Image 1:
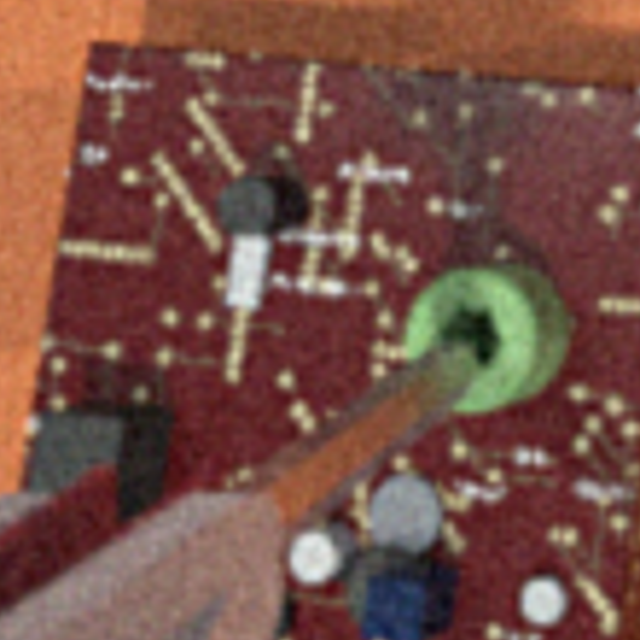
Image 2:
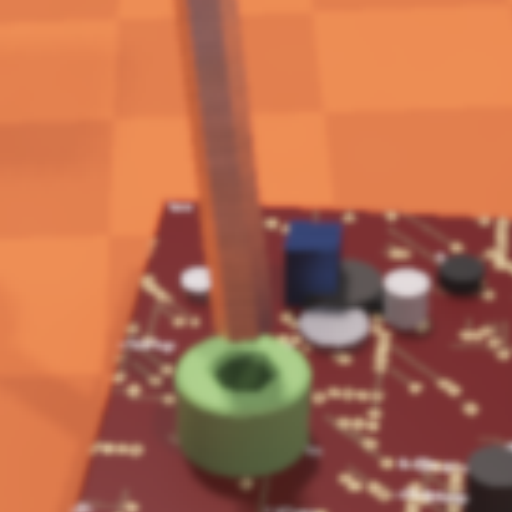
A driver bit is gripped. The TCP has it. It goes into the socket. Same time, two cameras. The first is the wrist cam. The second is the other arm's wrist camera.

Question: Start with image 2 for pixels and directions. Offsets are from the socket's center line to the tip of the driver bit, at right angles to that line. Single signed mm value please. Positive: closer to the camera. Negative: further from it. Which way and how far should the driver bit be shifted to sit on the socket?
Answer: 2.1
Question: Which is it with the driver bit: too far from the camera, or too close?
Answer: Too far from the camera, 2.1 mm.
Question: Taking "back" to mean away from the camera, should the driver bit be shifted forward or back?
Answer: forward
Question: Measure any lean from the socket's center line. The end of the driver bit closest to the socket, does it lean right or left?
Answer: It leans right.
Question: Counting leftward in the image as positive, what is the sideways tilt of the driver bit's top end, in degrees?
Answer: 5°
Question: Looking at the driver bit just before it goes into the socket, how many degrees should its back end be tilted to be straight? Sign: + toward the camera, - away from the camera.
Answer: +8°
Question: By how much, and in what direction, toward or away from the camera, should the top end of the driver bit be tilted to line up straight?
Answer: 8° toward the camera
